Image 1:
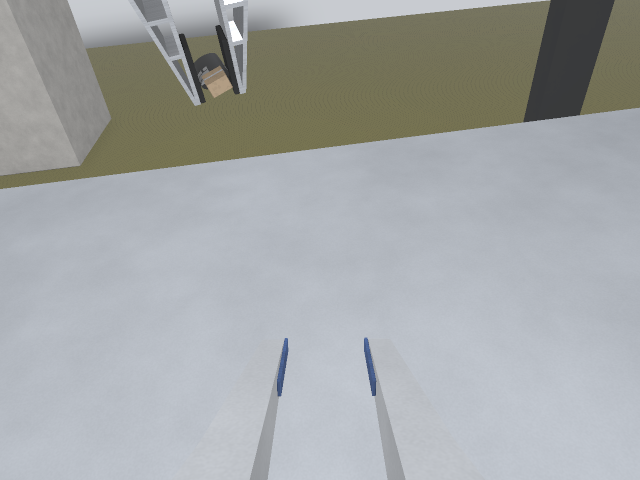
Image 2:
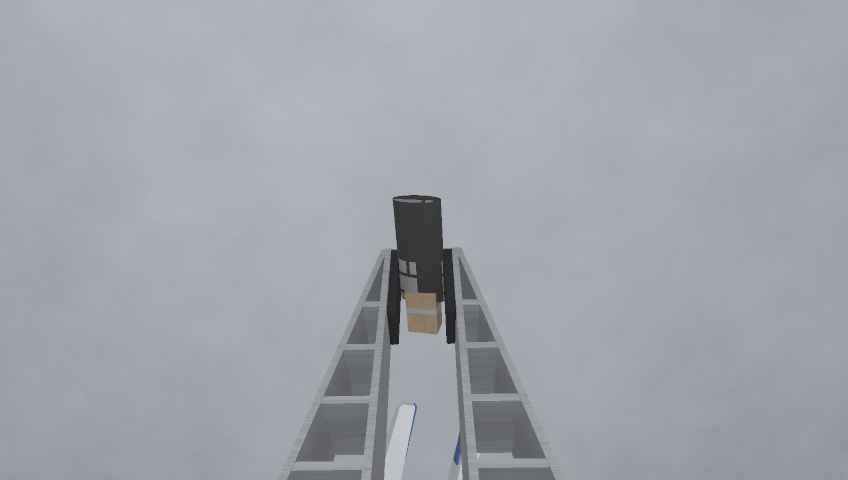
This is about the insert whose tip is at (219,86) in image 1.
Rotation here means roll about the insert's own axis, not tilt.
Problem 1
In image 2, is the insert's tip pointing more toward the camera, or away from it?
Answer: Away
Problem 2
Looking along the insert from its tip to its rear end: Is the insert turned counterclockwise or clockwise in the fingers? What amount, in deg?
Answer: Counterclockwise, 15 degrees
